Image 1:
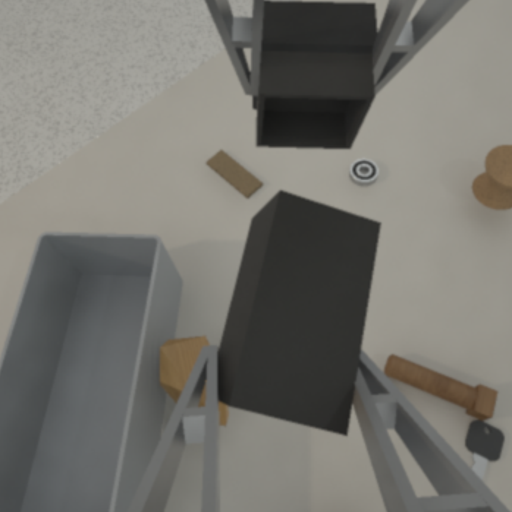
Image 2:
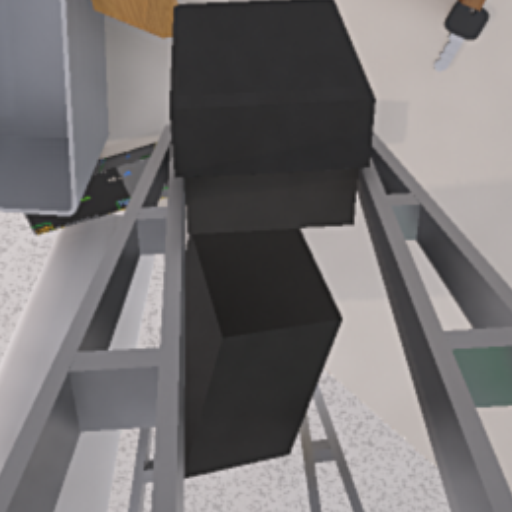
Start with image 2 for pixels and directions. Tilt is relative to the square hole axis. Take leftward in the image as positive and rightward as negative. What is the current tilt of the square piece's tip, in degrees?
-12°
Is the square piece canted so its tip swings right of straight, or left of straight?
Right
